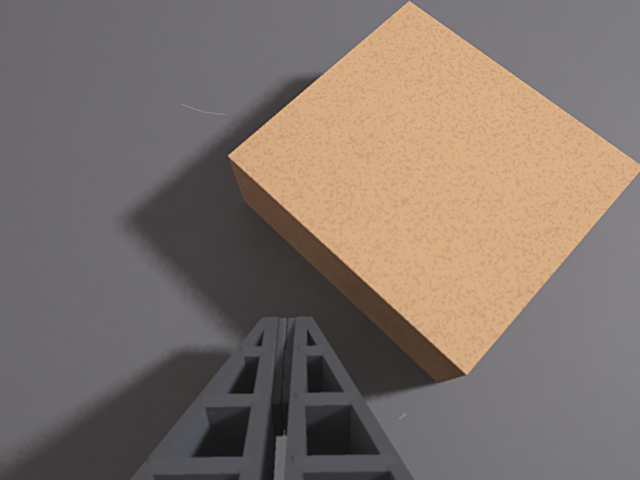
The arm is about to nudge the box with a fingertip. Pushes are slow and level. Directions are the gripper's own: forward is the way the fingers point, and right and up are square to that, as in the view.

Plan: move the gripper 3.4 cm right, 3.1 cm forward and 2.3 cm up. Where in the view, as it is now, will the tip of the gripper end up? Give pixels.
(395, 211)

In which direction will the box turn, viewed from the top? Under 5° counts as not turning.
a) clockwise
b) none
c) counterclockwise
b

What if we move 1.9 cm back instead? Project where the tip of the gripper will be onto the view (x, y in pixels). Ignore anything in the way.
(284, 385)

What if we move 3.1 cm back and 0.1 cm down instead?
(282, 428)
